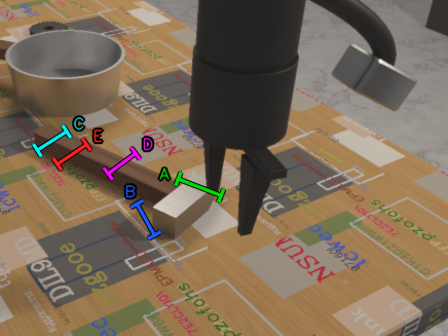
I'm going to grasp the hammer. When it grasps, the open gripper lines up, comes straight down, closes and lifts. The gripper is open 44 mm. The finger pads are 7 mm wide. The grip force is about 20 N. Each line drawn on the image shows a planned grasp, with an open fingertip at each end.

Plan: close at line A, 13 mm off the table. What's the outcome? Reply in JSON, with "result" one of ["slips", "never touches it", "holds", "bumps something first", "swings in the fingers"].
{"result": "holds"}
